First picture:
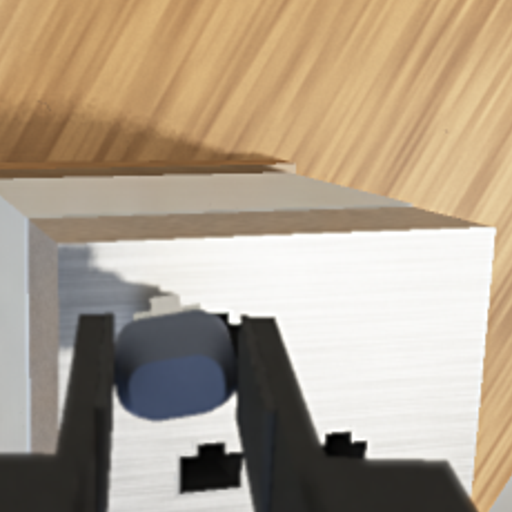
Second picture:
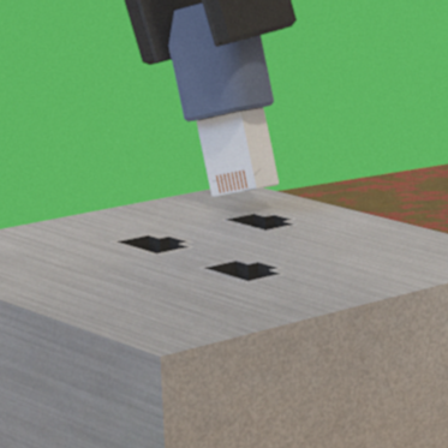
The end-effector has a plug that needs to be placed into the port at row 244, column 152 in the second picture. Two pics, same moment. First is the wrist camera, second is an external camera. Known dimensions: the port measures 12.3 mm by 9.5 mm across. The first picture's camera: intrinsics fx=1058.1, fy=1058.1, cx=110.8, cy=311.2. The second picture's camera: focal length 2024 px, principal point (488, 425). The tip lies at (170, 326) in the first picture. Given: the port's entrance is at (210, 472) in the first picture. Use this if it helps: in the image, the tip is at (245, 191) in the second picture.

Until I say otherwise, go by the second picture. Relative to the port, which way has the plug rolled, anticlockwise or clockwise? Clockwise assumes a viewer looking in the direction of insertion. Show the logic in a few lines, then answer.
Across its tip, its midline runs from (223, 195) to (267, 186)
Matched to the port, that would run from (227, 194) to (264, 187)
So it's rolled about 10° anticlockwise
=> anticlockwise

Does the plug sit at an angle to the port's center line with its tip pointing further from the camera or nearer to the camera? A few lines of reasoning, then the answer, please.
If it were straight, the plug would be seen about 77° from end-on
It's seen about 90° from end-on
Its back end leans 90 - 77 = 13° further from the camera, so its tip points nearer to the camera
=> nearer

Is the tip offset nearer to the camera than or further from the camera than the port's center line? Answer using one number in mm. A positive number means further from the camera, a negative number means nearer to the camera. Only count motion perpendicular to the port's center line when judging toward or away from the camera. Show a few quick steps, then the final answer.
The second picture: tip at (245, 191), port at (152, 244)
The first picture: tip at (170, 326), port at (210, 472)
Let g be the gap along the axis, d the offset away from the second picture's camera, and s the offset to the right in the second picture
s ≈ 17.5 mm
In the second picture it looks 9.7 mm out along the axis: 0.97 g + 0.24 d - 0.01 s = 9.7
In the first picture it looks -23.1 mm out along the axis: 0.49 g - 0.85 d - 0.18 s = -23.1
Solving: g = 3.8 mm, d = 25.7 mm
=> +25.7

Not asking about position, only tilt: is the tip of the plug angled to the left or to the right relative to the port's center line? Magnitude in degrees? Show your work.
Tip at (245, 191)
20 mm back along its center line: (224, 87)
If it were straight, that would be at (242, 87)
The difference has a component of 17.6 px to the left
At about 5.3 px/mm, that's 17.6 / 5.3 = 3.3 mm
Its back end leans asin(3.3 / 20) = 9° that way, so its tip points to the right
=> 9° right
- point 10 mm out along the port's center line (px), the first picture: (229, 493)
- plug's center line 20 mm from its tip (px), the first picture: (173, 357)
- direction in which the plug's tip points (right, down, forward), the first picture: [0.03, -0.23, 0.97]
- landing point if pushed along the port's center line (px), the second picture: (246, 209)
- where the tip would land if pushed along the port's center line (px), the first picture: (163, 321)
